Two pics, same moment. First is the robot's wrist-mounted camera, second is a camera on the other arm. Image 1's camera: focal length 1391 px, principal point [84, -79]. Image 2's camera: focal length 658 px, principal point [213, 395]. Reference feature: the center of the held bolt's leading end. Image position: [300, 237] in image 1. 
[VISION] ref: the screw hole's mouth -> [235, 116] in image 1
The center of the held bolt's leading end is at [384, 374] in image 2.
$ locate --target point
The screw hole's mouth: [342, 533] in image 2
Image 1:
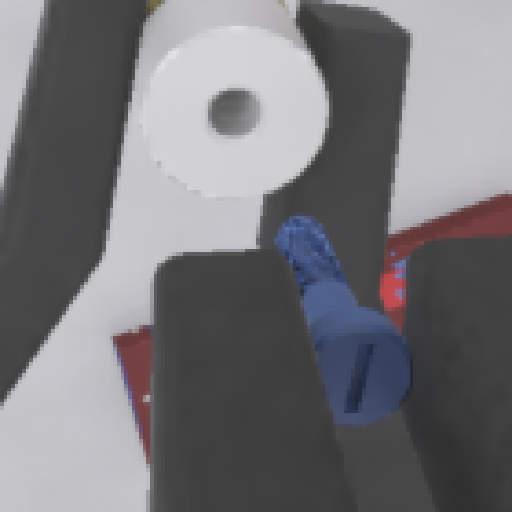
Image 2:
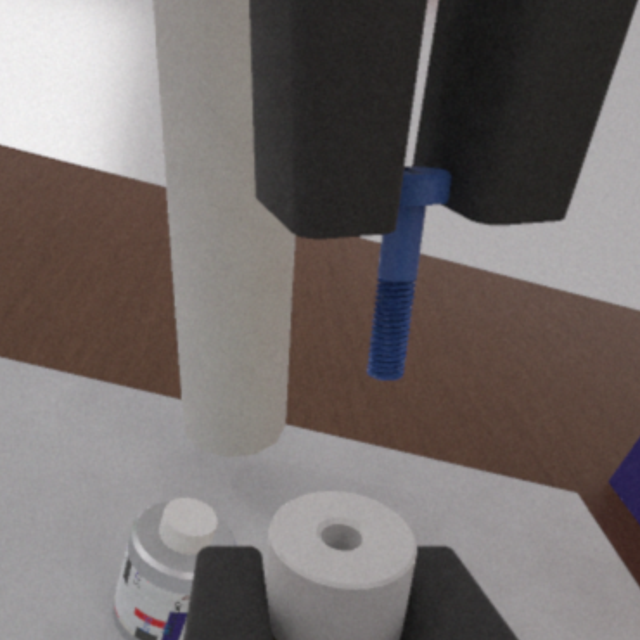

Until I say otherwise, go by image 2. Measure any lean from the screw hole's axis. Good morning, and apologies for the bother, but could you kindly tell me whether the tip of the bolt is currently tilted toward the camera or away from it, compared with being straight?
Toward

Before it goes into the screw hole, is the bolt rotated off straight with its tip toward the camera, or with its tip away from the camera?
It's rotated with its tip toward the camera.

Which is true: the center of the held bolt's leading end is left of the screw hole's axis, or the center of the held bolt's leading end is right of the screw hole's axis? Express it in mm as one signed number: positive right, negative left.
2.5

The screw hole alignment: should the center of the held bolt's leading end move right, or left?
Left
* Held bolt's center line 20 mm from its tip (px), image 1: [355, 370]
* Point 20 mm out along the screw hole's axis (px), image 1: [266, 215]
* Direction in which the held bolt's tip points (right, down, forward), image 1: [-0.04, -0.22, 0.97]
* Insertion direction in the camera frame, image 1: [-0.03, -0.28, 0.96]
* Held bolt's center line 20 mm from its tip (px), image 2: [408, 181]
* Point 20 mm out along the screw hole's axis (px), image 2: [359, 392]
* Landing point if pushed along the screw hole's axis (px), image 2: [362, 535]
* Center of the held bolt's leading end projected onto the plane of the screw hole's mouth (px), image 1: [259, 122]

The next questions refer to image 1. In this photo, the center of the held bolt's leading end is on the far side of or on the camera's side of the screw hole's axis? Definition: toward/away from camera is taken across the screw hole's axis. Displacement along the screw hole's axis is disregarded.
Far side

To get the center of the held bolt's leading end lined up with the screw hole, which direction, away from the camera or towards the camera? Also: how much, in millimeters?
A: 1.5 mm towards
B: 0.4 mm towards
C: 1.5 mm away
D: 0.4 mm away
A

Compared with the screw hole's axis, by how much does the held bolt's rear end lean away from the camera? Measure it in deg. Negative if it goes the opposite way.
-2.7
